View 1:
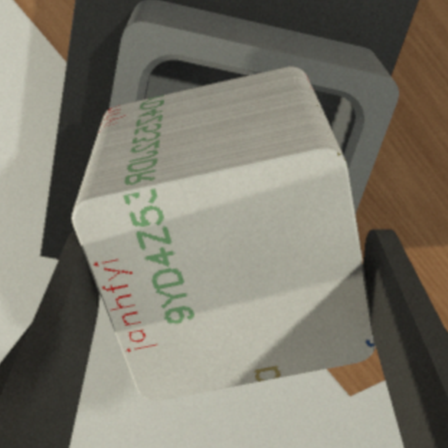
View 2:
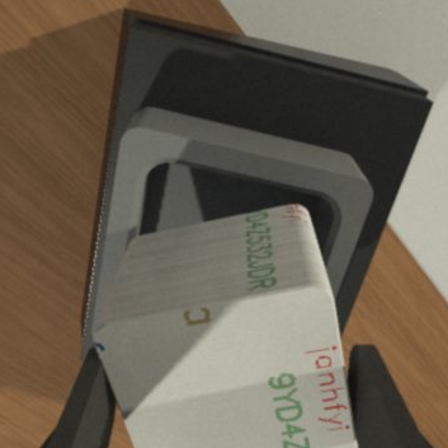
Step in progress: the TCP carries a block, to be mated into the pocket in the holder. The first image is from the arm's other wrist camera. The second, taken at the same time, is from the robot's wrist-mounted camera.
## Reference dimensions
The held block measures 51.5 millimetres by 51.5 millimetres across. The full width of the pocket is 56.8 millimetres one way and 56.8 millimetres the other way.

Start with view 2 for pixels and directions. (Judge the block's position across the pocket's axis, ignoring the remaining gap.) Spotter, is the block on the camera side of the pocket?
No

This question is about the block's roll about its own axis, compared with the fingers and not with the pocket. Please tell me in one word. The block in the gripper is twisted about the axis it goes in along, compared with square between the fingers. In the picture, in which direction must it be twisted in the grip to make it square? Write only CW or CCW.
CW

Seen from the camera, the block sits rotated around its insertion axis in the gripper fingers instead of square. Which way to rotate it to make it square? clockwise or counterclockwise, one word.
clockwise

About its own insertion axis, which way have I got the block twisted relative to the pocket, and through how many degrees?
Counterclockwise, through 26 degrees.

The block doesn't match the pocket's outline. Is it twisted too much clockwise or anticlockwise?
anticlockwise

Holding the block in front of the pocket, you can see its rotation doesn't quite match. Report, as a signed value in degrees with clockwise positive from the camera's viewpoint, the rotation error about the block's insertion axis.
-26 degrees

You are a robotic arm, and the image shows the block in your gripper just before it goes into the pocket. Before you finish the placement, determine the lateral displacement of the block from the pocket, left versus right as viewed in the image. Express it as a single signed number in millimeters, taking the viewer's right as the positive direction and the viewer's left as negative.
+2.8 mm
